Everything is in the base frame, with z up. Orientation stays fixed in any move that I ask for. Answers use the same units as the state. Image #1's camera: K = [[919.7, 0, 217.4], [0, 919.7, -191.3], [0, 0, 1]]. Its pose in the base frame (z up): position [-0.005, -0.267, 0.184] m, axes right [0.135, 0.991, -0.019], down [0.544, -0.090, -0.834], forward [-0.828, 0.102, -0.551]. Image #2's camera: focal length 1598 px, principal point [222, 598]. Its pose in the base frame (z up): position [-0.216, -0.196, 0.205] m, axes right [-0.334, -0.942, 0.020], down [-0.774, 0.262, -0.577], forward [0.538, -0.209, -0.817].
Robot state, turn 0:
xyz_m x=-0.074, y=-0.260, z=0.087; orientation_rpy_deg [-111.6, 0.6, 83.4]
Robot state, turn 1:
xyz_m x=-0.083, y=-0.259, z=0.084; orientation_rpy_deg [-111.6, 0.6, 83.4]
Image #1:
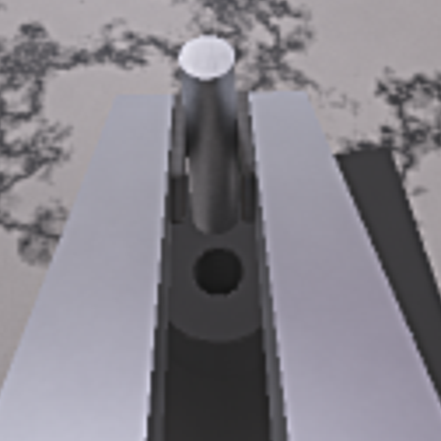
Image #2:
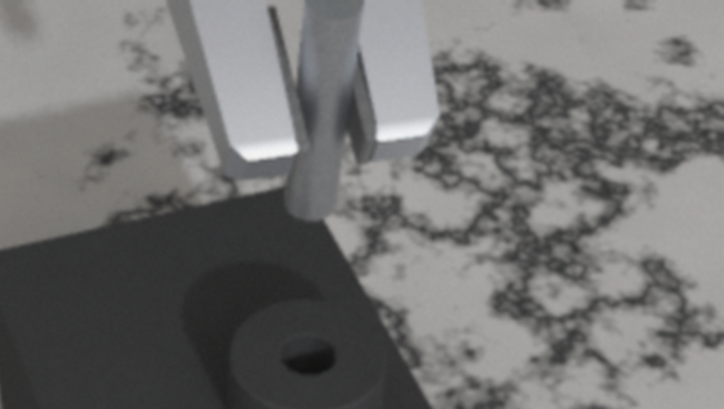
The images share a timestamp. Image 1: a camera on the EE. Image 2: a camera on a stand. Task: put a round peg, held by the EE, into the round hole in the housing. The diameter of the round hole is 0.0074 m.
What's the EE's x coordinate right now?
-0.083
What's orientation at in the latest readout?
[-111.6, 0.6, 83.4]
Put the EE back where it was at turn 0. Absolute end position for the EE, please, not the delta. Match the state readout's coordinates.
x=-0.074, y=-0.260, z=0.087
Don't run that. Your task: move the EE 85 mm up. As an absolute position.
x=-0.083, y=-0.259, z=0.169
